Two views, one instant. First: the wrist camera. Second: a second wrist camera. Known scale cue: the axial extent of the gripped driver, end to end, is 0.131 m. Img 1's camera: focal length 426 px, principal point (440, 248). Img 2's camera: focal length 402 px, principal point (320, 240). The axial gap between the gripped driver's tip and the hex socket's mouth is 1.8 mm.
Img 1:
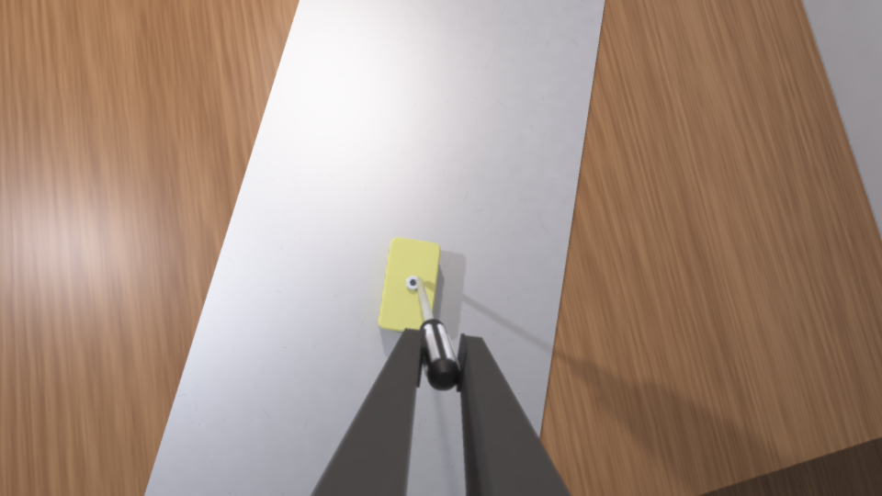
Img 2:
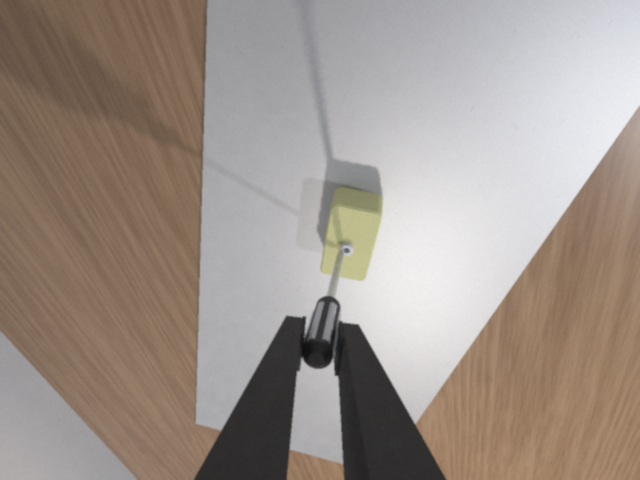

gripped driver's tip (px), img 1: (419, 280)
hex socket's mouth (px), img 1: (413, 282)
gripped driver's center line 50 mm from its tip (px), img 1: (425, 305)
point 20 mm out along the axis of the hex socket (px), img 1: (416, 279)
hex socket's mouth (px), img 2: (346, 250)
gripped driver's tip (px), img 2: (340, 252)
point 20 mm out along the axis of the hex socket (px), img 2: (343, 269)
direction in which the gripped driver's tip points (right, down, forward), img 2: [0.12, -0.27, 0.96]
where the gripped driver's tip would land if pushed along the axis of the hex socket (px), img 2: (341, 251)
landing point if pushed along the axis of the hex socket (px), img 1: (418, 281)
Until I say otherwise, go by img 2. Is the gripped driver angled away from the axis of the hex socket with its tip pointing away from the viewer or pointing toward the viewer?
away
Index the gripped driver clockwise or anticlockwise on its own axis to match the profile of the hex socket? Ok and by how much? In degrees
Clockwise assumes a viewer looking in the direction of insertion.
Can't tell exactly from this view: somewhere between 25° clockwise and 9° anticlockwise. A closer look or another angle would help.
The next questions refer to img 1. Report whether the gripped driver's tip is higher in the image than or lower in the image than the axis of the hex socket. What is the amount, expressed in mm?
higher, 1.0 mm
